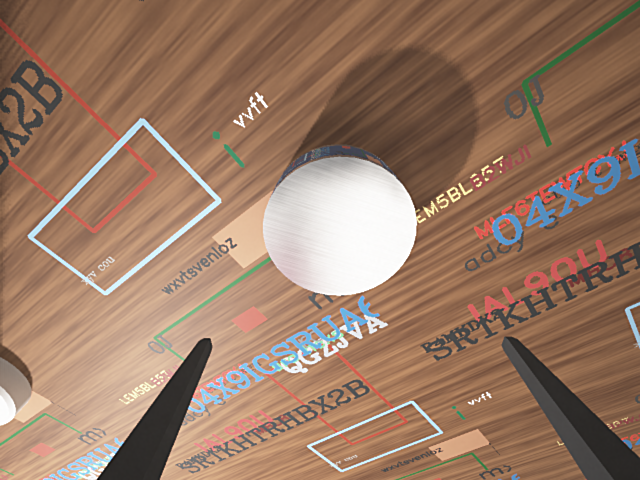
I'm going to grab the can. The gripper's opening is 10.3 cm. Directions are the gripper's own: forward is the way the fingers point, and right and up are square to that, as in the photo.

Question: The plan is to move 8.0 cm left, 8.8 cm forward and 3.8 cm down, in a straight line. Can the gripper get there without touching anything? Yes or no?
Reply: No
